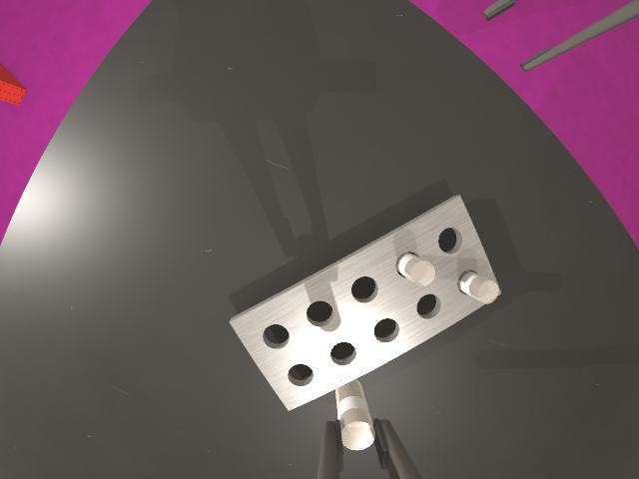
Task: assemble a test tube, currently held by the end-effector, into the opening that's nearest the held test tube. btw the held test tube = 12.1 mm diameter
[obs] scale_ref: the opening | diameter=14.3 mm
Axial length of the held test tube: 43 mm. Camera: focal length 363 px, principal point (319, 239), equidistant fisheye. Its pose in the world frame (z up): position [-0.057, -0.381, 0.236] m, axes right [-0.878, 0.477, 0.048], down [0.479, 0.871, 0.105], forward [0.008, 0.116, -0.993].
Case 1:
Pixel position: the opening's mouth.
(343, 353)

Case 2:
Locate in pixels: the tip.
(348, 388)

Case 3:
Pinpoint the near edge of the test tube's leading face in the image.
(345, 378)

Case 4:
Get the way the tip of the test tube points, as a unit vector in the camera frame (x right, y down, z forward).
[0.00, 0.00, 1.00]

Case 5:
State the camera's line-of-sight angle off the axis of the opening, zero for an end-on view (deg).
25.0 degrees

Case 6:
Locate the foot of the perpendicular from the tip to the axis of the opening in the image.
(352, 386)

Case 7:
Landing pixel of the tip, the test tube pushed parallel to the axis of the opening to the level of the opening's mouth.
(340, 356)

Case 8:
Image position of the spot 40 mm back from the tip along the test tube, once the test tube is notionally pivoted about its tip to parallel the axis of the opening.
(362, 441)

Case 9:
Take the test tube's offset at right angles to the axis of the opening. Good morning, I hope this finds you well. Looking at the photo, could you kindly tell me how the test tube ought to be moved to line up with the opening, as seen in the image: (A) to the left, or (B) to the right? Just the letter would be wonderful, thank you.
B

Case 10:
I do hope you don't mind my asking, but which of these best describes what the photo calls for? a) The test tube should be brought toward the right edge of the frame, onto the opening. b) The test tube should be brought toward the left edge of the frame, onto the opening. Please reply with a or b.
a

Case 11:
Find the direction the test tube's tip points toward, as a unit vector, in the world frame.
[0.01, 0.12, -0.99]

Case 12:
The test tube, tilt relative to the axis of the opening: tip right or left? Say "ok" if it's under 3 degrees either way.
ok

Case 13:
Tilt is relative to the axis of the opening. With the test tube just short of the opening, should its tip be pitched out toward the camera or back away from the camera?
Out toward the camera

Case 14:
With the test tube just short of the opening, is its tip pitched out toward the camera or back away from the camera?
Back away from the camera

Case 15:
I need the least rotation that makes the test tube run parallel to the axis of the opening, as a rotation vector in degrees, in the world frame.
[-7, 0, 0]

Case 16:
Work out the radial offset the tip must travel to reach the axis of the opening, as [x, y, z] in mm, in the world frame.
[-2.0, -0.3, 0.0]

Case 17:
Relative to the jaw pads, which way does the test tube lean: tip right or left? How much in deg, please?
0.0 degrees

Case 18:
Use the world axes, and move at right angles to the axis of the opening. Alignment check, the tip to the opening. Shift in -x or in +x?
-x

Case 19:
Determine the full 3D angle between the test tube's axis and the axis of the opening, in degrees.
6.7 degrees
